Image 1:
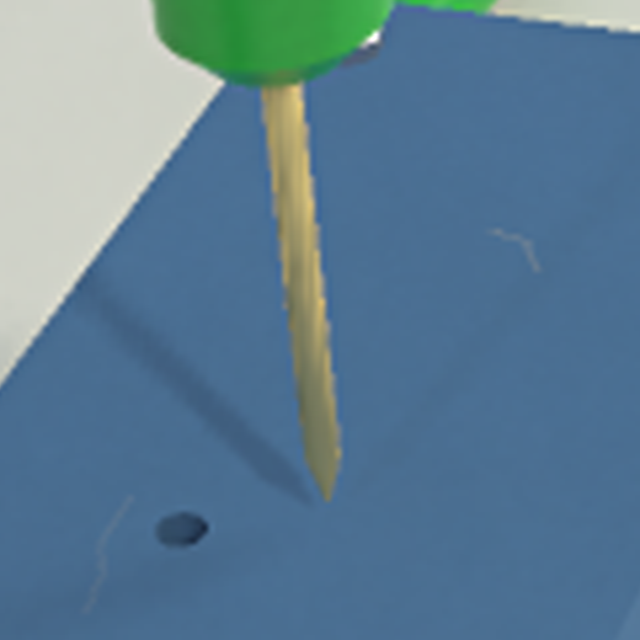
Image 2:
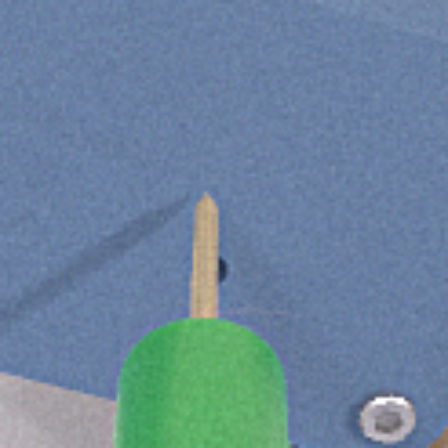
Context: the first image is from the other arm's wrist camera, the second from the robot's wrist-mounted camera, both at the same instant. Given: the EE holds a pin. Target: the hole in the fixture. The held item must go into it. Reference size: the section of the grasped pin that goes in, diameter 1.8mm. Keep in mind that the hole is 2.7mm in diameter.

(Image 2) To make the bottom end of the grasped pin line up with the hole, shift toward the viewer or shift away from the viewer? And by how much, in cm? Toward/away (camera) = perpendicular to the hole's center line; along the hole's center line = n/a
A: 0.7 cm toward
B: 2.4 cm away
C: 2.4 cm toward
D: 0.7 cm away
D
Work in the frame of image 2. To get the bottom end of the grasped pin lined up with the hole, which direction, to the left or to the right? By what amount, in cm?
0.0 cm
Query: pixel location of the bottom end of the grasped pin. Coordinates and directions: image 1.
(327, 500)
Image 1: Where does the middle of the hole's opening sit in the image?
(180, 530)
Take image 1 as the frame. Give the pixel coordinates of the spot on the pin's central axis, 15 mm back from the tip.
(298, 245)
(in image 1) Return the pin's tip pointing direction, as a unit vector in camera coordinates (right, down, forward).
[0.11, 0.78, 0.61]
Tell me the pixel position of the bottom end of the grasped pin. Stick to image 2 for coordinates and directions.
(206, 194)
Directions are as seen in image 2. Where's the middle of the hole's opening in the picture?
(211, 270)
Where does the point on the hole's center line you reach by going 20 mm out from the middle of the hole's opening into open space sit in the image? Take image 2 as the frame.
(213, 407)
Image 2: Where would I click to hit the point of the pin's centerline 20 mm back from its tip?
(203, 328)
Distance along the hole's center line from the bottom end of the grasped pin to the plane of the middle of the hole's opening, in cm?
0.1 cm
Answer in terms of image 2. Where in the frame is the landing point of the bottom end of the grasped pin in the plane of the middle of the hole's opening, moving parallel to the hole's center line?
(206, 186)
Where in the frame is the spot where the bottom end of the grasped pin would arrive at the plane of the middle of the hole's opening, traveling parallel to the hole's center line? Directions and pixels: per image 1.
(329, 522)
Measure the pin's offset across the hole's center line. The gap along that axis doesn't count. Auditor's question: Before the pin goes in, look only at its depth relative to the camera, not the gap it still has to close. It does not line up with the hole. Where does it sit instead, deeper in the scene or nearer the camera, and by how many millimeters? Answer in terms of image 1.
Nearer the camera, 1 mm
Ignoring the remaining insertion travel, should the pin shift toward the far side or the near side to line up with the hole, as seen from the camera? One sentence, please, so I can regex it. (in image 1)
It should shift toward the far side.
